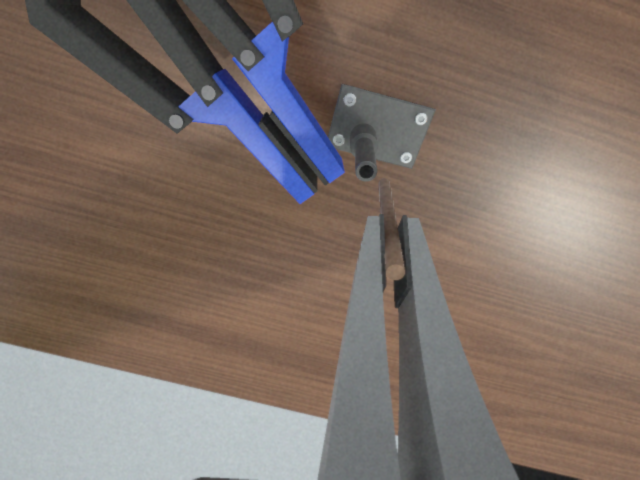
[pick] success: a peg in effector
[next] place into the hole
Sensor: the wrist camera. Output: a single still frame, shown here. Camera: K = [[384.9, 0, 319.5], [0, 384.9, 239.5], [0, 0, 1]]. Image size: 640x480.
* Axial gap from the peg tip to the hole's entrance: 2.0 mm
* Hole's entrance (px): (366, 171)
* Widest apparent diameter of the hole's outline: 15 px
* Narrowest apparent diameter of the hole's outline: 14 px
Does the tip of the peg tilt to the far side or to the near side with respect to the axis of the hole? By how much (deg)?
Far side, 4°
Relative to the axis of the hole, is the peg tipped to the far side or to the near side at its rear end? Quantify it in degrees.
Near side, 4°
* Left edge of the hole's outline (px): (359, 173)
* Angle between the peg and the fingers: 33°
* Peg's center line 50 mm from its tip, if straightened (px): (397, 255)
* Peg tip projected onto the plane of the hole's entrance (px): (383, 179)
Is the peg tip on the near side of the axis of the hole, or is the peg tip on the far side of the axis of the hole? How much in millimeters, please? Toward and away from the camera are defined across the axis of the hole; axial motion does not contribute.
Far side, 4.4 mm
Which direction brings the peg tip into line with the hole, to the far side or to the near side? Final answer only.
Near side
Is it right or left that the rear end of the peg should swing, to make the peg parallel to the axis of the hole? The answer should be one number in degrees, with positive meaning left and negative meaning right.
-1
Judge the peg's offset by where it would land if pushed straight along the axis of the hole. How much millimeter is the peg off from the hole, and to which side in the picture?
6.2 mm to the right
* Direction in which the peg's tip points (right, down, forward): [0.10, -0.48, 0.87]
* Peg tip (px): (384, 181)
